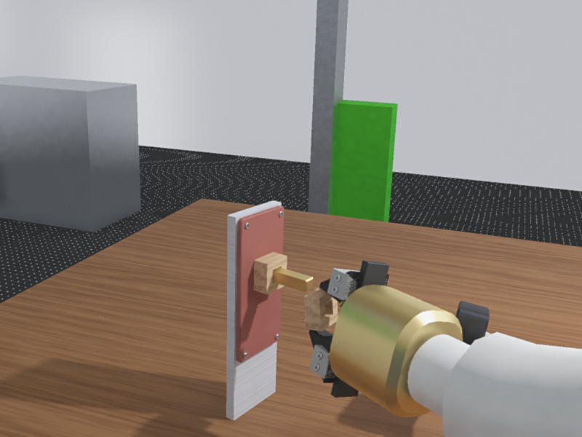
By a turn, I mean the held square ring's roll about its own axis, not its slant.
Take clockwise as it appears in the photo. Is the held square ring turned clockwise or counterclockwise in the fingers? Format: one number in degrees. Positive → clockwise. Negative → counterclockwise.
-15

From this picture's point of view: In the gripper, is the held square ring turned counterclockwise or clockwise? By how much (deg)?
15 degrees counterclockwise

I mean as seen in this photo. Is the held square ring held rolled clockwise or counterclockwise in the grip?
Counterclockwise

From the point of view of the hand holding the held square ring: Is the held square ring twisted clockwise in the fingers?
No

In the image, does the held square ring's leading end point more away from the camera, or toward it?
Away
